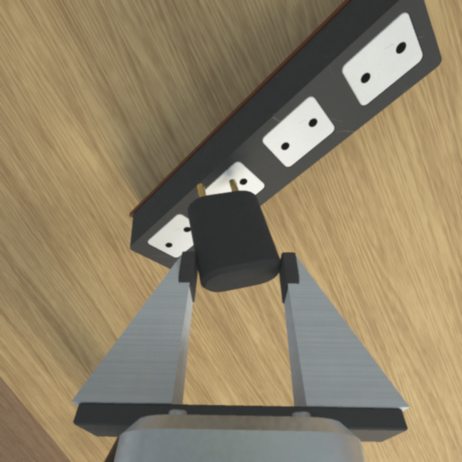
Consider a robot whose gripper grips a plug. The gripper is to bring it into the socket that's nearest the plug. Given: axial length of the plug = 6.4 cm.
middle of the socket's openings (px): (232, 191)
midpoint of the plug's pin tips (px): (216, 183)
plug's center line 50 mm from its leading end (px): (236, 254)
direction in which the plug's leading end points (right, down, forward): [-0.22, -0.79, 0.57]
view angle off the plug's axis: 45.7 degrees
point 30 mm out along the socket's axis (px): (241, 223)
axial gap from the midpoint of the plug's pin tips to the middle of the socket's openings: 3.8 mm
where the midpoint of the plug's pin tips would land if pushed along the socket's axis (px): (215, 179)
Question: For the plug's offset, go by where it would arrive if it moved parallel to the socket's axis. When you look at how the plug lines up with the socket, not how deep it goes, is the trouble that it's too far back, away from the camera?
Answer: No
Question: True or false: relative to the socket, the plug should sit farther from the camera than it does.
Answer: True
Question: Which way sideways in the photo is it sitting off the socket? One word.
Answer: left
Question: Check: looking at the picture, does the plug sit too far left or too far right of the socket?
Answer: Too far left
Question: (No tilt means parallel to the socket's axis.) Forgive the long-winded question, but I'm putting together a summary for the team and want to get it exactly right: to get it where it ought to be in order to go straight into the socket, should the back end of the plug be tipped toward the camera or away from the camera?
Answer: Toward
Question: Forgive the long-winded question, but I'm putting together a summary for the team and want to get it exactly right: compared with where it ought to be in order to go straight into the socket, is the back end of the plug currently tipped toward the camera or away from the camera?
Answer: Away
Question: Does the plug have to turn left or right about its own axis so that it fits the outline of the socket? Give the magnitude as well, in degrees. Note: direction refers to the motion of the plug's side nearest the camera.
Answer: left, 41.7 degrees
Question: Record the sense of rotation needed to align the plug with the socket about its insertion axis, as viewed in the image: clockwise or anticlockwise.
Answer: anticlockwise
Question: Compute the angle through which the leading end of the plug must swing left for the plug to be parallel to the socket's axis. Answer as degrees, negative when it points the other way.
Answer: -1.5
